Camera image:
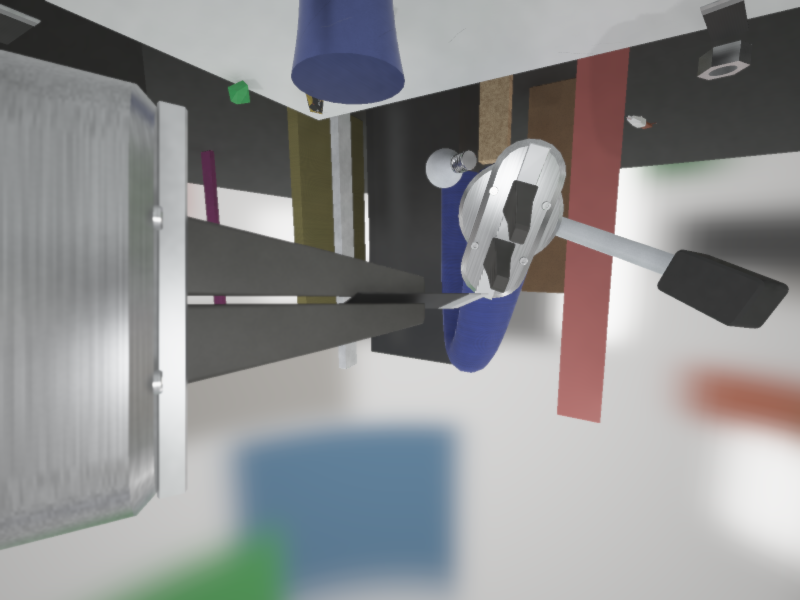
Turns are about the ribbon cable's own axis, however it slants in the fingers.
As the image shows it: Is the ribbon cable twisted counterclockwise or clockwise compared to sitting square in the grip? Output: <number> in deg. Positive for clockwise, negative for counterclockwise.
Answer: -17
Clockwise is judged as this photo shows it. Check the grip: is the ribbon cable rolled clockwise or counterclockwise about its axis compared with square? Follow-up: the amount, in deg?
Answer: Counterclockwise, 17 degrees
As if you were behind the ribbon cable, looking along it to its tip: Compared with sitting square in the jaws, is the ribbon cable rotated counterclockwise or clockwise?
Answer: Counterclockwise
